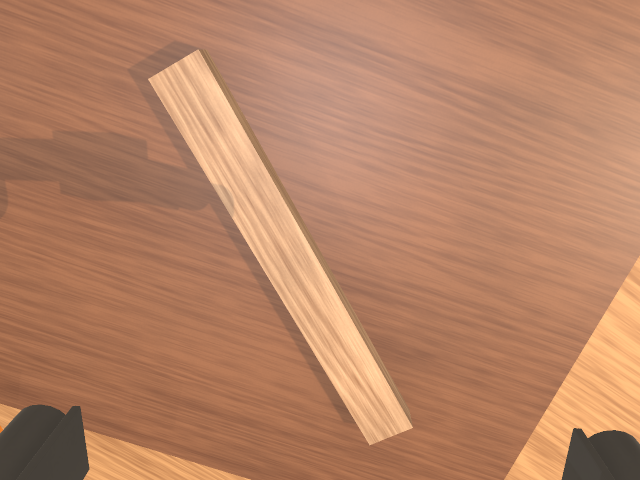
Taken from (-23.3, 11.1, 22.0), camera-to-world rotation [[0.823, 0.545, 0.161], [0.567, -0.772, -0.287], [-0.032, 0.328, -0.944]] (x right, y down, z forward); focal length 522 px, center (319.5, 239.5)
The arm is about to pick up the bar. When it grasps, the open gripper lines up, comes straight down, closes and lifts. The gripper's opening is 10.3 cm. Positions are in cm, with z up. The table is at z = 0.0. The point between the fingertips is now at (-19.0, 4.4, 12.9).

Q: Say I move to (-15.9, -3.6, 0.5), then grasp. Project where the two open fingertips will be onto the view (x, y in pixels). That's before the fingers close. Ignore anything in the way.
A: (184, 403) and (393, 412)

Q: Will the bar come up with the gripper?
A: No

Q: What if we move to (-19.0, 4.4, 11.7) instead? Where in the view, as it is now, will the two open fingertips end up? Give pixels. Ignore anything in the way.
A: (108, 403) and (544, 422)

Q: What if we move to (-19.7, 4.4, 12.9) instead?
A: (57, 421) and (540, 443)

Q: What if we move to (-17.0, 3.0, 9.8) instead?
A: (177, 431) and (538, 447)

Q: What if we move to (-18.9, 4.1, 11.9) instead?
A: (104, 420) and (543, 440)
